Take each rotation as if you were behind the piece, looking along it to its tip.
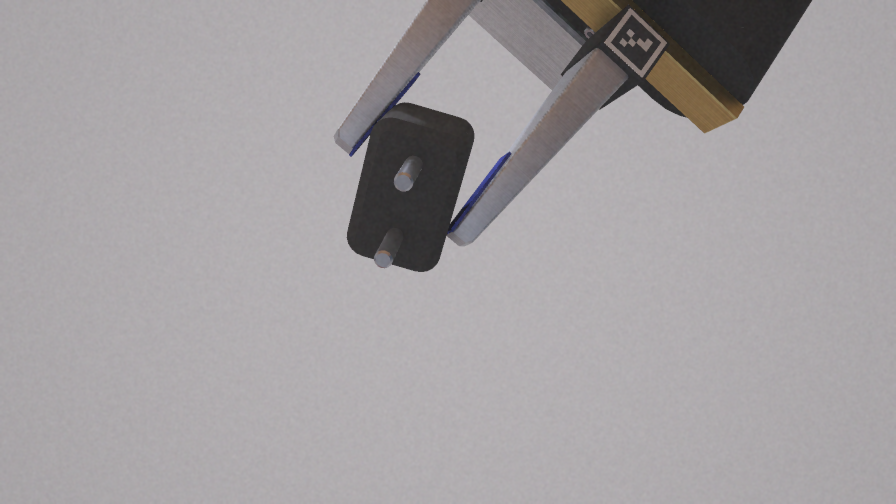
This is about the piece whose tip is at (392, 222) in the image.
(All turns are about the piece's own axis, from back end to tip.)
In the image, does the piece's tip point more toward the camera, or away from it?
Toward
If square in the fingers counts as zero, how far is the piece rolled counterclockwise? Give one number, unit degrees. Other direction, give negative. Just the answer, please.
-24.9
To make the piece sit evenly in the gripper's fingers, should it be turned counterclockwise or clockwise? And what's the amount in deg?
24.9 degrees counterclockwise
